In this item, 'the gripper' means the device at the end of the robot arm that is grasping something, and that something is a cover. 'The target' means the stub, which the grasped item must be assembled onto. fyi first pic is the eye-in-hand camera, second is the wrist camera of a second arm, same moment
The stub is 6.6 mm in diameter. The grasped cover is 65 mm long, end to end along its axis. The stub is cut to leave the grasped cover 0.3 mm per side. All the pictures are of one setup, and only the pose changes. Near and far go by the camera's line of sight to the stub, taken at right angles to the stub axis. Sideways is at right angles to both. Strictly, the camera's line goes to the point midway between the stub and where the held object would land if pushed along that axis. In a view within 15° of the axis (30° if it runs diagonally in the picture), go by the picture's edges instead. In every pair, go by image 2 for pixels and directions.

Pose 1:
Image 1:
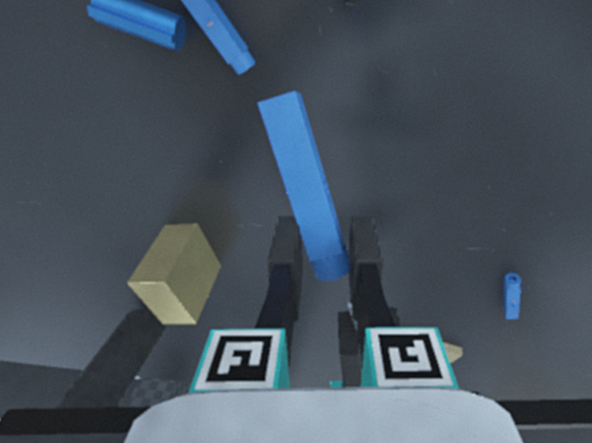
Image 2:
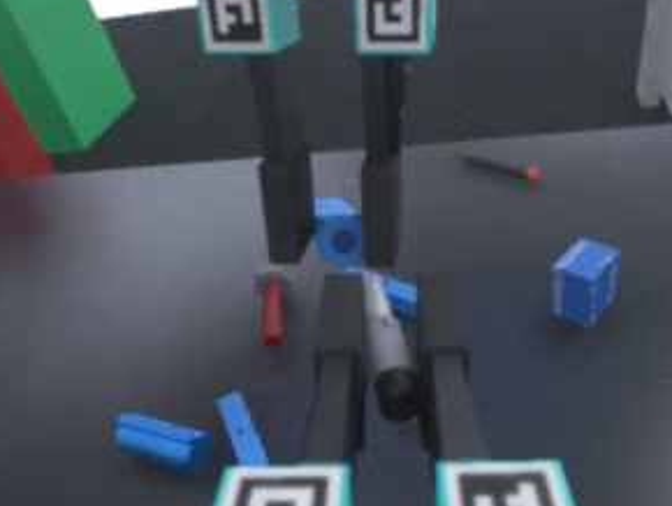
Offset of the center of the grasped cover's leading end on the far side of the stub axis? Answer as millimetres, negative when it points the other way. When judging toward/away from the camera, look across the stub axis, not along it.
-3.2
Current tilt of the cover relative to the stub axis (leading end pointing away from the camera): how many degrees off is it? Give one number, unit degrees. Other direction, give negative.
-16
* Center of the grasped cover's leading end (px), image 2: [344, 241]
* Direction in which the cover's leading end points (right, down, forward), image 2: [0.20, 0.25, -0.95]

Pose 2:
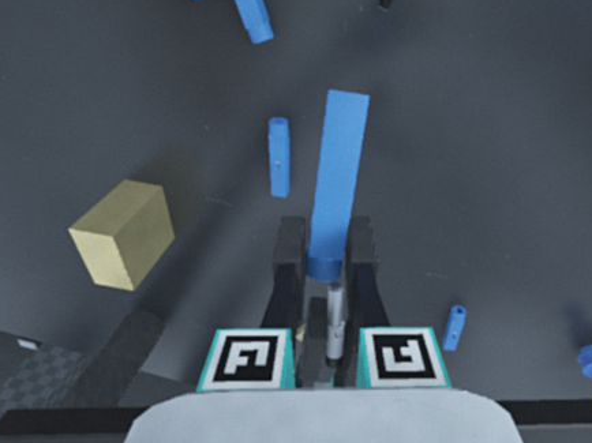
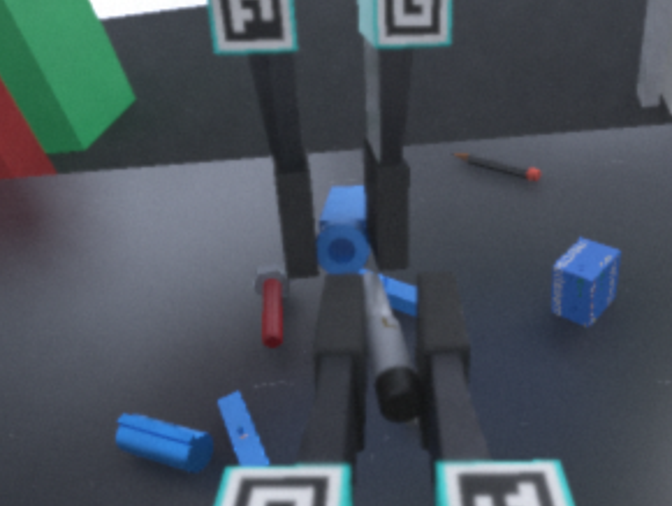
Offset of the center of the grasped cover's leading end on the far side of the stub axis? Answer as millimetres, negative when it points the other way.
-5.3
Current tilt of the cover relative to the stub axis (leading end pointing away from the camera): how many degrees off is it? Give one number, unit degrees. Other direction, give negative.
-13
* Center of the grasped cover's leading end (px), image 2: [341, 250]
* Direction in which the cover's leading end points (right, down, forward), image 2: [0.04, 0.35, -0.94]

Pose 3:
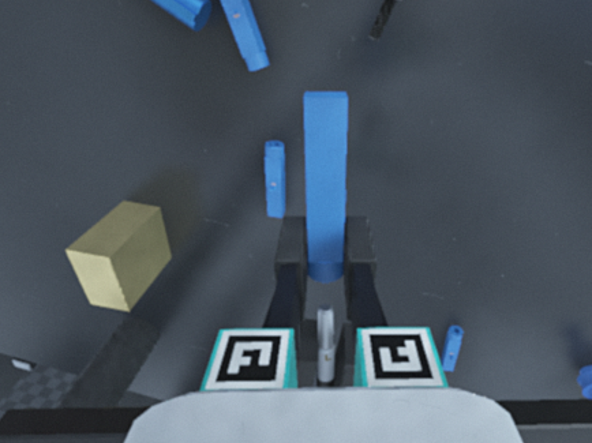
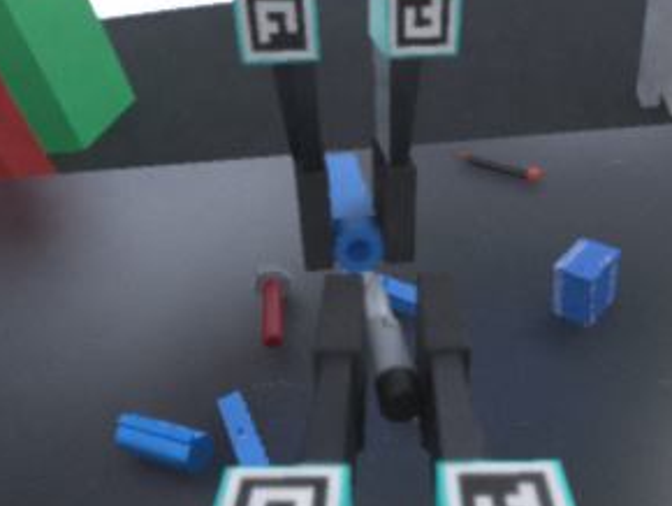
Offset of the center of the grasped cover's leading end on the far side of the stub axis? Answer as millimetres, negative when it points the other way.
0.1
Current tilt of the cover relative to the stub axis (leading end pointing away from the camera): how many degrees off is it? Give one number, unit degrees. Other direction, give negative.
0
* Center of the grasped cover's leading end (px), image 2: [359, 250]
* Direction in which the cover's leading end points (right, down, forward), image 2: [0.18, 0.52, -0.83]

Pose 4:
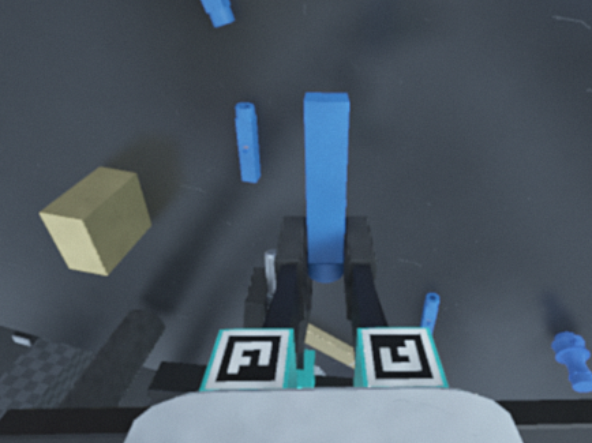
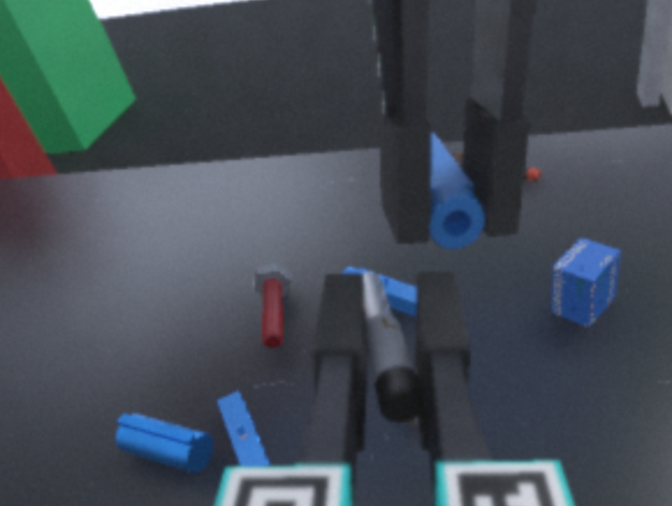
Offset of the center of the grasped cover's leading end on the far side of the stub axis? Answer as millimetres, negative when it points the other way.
-4.6
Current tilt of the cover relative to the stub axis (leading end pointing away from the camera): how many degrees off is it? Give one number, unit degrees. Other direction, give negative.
0
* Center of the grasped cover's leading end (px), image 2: [457, 223]
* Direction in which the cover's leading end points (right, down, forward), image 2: [0.17, 0.53, -0.83]

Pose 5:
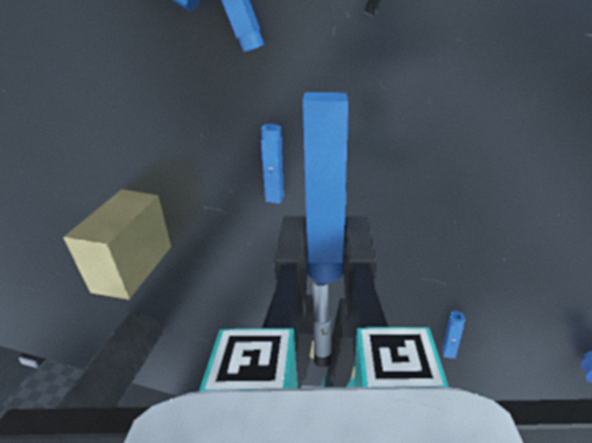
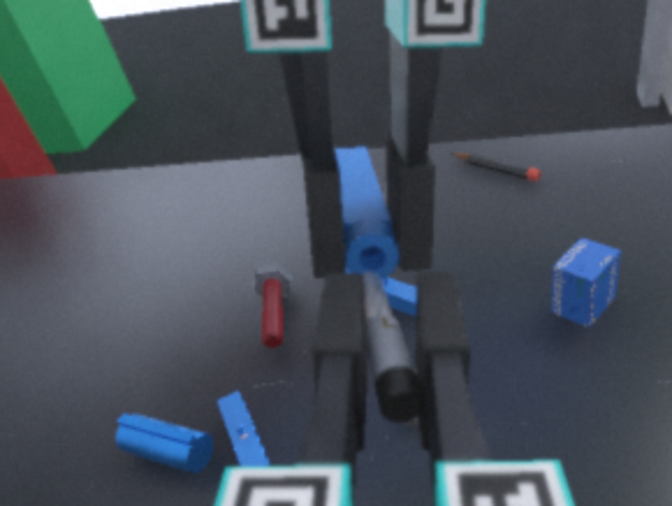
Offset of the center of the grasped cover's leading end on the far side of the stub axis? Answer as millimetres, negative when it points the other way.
-2.7
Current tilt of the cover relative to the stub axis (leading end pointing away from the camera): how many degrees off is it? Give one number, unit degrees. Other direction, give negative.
2
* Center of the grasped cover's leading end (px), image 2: [372, 258]
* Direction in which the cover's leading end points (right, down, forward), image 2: [0.16, 0.56, -0.81]
